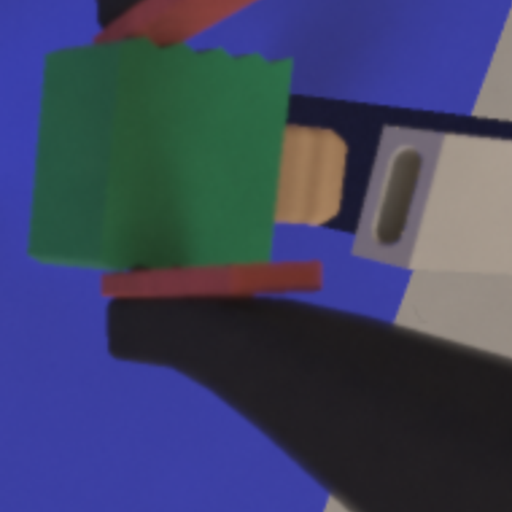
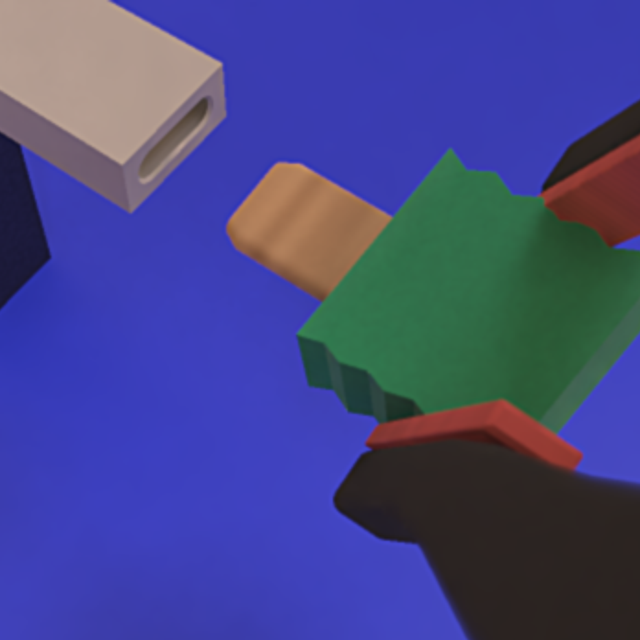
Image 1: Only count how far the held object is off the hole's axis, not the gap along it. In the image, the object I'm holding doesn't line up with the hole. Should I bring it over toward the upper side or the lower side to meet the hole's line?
lower
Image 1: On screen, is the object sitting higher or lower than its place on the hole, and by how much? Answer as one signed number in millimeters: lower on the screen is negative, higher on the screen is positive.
+1.4 mm
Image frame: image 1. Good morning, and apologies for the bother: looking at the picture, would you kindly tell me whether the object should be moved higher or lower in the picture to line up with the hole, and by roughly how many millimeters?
Lower, by 1.4 mm
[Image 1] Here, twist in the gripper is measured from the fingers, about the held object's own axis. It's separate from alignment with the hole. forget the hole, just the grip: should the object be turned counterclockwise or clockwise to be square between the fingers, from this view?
counterclockwise
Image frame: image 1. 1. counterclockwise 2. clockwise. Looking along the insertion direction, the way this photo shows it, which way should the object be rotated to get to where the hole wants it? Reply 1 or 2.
2
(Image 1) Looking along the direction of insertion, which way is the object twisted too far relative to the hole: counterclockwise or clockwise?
counterclockwise
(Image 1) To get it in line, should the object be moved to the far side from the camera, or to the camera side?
To the far side from the camera, 0.7 mm.
